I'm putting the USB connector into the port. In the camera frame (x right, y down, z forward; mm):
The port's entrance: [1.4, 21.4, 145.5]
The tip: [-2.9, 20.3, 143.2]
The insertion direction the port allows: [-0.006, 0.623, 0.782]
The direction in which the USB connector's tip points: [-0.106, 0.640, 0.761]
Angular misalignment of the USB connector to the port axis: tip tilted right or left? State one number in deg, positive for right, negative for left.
-6
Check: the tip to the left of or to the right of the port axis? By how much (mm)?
left, 4 mm
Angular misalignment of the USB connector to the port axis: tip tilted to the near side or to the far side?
near side
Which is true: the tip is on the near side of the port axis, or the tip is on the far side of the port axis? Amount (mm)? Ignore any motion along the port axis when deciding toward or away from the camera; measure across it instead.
near side, 1 mm
